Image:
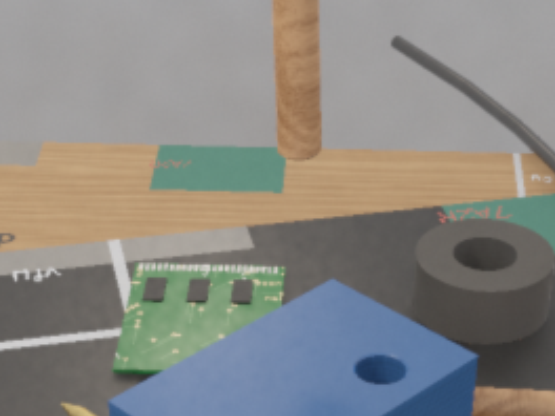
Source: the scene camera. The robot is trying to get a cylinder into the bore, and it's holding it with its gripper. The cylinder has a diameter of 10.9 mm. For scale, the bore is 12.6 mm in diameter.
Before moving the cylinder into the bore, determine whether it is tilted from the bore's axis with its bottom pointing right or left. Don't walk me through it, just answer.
right
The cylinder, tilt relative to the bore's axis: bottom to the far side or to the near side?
near side
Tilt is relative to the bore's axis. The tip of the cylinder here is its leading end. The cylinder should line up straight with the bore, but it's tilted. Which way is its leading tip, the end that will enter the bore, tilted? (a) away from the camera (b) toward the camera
b
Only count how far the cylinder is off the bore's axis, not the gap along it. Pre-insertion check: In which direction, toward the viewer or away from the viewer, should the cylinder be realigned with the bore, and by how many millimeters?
Toward the viewer, 39 mm
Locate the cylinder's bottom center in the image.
(299, 152)
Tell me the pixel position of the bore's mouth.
(380, 368)
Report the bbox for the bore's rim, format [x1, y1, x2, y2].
[355, 353, 406, 383]
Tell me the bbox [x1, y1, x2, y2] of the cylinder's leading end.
[281, 144, 318, 160]
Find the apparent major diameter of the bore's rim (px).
52 px
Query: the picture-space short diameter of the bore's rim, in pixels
30 px
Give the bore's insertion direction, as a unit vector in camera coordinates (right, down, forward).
[0.00, 0.73, 0.68]
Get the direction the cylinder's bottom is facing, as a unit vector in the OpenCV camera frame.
[0.02, 0.76, 0.65]
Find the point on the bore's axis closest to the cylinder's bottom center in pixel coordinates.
(386, 236)
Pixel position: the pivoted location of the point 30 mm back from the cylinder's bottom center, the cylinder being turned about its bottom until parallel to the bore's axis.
(300, 33)
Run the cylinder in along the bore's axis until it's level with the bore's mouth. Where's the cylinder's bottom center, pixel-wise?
(299, 279)
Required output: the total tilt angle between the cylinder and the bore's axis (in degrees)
3°
